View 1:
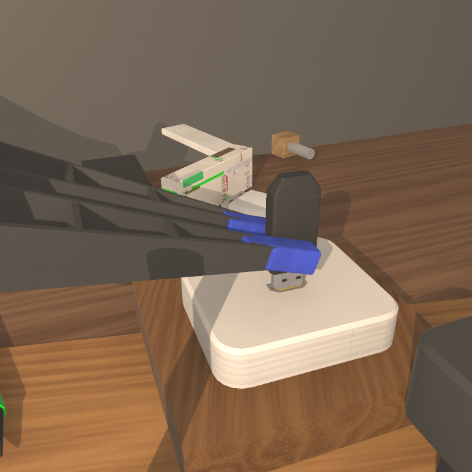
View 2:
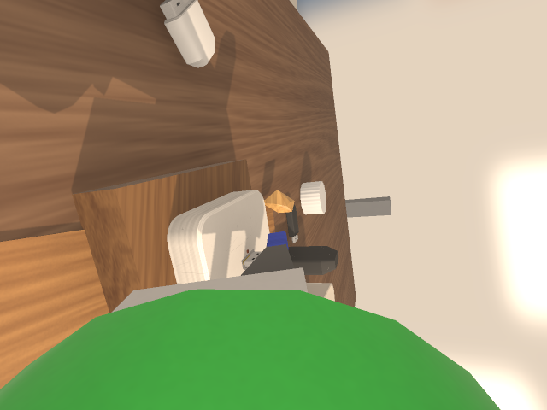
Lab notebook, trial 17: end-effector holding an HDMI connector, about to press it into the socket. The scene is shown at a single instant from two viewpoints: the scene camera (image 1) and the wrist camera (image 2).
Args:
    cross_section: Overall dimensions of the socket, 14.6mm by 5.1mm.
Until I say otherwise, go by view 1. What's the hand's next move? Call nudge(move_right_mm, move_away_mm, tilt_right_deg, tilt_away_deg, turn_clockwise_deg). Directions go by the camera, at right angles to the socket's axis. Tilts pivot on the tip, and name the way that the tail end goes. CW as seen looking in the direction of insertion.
nudge(-0.3, -0.1, 0, 0, 0)

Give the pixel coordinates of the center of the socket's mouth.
(287, 285)

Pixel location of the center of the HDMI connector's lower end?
(288, 284)

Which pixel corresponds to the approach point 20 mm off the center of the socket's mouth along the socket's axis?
(289, 243)

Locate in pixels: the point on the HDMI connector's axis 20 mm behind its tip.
(290, 242)

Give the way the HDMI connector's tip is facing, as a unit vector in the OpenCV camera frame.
[0.01, 0.88, 0.47]

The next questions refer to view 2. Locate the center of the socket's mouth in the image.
(249, 260)

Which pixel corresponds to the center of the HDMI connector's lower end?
(249, 260)

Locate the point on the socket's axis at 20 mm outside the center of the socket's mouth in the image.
(282, 260)

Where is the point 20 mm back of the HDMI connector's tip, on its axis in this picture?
(282, 259)

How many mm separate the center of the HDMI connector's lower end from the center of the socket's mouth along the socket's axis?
0.2 mm

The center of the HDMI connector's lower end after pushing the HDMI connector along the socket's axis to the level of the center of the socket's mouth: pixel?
(249, 260)

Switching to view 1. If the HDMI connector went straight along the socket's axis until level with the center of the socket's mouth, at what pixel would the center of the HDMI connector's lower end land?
(288, 285)
